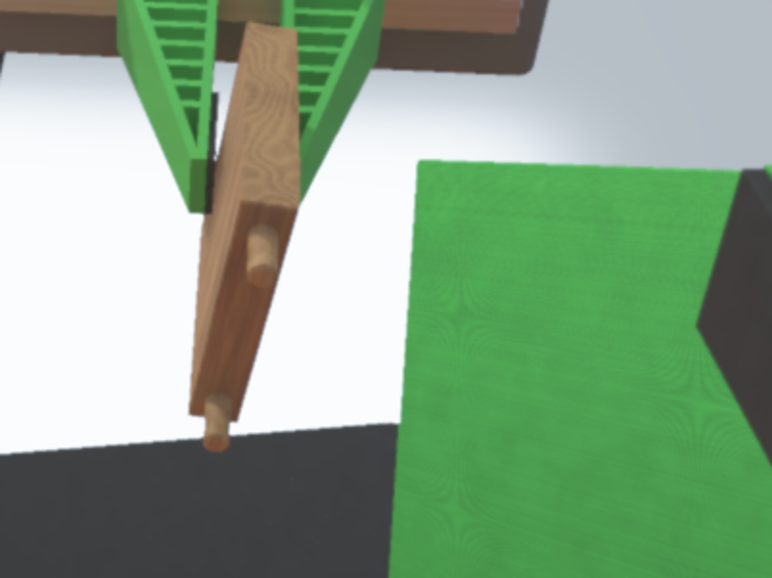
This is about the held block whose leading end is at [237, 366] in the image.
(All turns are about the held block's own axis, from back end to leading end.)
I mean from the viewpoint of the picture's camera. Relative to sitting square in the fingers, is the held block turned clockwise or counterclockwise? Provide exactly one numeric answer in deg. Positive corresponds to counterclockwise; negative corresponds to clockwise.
-8

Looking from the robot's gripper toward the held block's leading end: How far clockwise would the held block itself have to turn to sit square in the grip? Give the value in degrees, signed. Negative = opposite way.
8
